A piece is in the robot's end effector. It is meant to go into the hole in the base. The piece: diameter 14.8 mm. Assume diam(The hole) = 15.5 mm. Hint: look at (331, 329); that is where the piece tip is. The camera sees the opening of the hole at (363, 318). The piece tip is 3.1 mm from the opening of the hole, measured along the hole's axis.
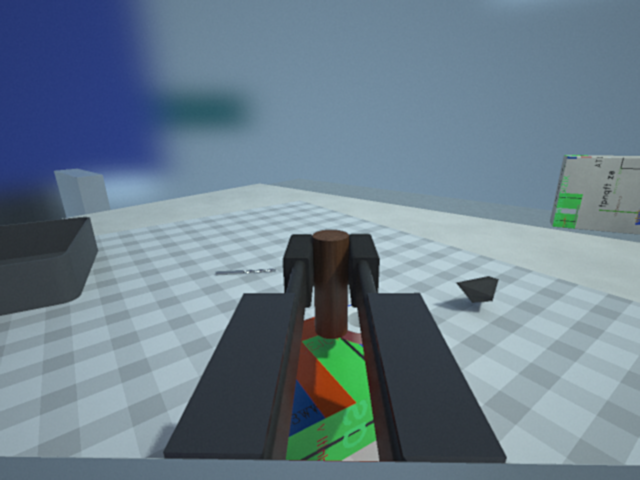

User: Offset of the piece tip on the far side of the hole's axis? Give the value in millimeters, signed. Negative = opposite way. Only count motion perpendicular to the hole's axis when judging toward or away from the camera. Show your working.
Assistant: Tip at (331, 329), hole at (363, 318)
Gap along the axis ≈ 3.1 mm
Pushed straight in, it lands at (331, 335)
Its miss has a component of 18.1 px closer to the camera
Scale that way ≈ 1.21 px/mm
Offset = 18.1 / 1.21 = 15.0 mm
So: -15.0
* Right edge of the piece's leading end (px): (347, 329)
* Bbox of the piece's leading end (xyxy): [315, 320, 347, 339]
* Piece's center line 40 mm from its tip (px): (330, 245)
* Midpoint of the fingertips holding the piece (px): (330, 256)
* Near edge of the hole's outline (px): (363, 327)
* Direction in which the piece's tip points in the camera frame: [0.02, 0.95, 0.33]
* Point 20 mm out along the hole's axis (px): (364, 280)
